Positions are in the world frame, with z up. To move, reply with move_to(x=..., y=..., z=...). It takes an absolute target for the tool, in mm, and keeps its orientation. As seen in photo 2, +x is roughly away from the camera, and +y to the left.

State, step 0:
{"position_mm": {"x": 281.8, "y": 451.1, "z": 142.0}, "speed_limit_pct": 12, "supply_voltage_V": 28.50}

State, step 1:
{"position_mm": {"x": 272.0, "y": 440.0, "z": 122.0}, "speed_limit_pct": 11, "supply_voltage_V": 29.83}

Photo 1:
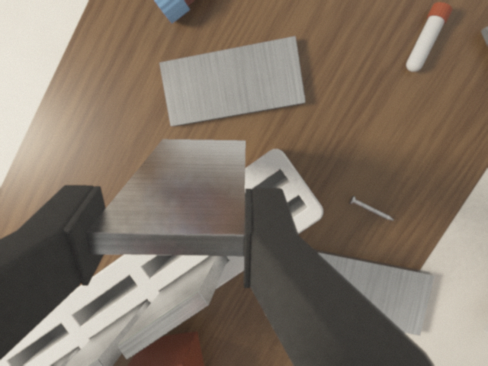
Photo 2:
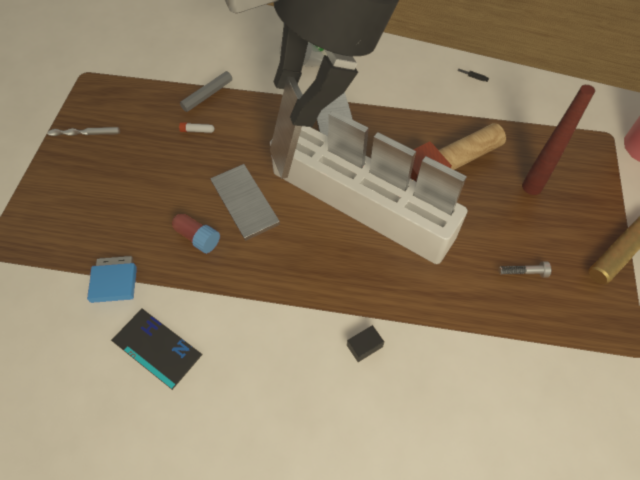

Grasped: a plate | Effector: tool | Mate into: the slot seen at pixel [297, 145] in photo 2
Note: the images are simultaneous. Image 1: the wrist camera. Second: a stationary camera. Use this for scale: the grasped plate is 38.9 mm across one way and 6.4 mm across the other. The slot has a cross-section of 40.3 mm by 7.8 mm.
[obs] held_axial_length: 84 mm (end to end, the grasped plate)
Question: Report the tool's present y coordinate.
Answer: 440.0
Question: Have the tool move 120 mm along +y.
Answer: move_to(x=272.0, y=560.0, z=122.0)
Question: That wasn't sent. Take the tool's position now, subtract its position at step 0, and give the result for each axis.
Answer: {"x": -9.8, "y": -11.1, "z": -20.0}
